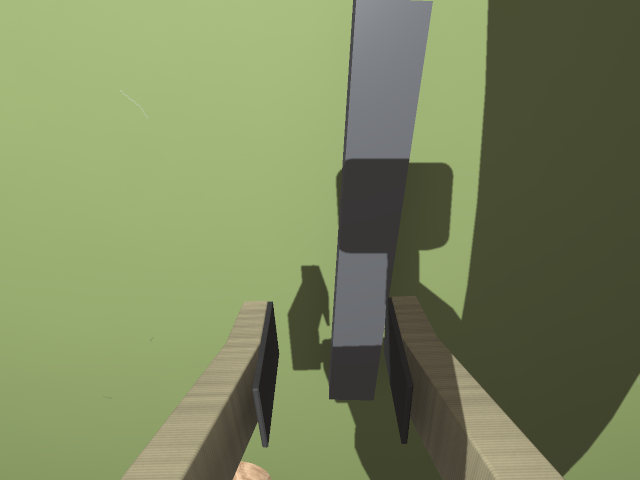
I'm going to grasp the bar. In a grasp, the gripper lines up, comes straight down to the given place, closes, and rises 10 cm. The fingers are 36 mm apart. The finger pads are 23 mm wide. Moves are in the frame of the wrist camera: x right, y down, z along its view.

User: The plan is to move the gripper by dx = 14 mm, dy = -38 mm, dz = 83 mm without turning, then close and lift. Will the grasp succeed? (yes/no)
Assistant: no

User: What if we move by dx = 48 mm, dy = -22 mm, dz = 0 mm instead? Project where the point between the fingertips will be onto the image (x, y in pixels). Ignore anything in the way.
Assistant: (474, 261)

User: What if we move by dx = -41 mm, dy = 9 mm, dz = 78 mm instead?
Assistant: (249, 311)
